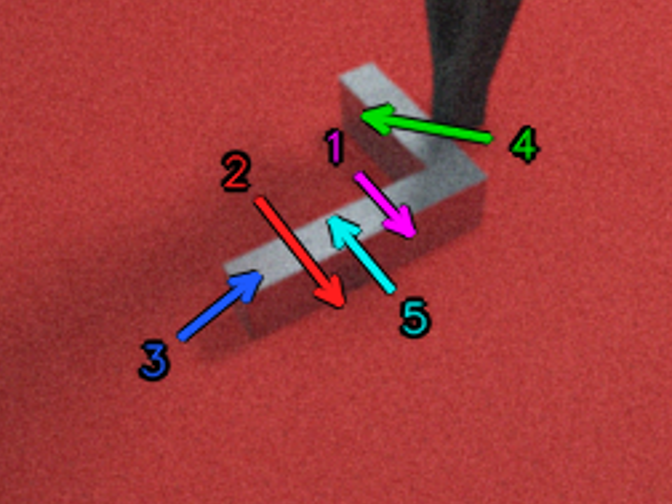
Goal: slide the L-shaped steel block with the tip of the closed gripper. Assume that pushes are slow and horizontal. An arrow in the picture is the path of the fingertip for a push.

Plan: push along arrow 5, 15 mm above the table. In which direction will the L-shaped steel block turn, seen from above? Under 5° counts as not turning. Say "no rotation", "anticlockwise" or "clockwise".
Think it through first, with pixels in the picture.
The push goes from (390, 289) to (334, 221).
In the picture, it goes mostly up.
The center of mass is at (376, 200).
The push's line passes left of the center of mass.
Pushing up, left of the center of mass, turns it clockwise.
Answer: clockwise
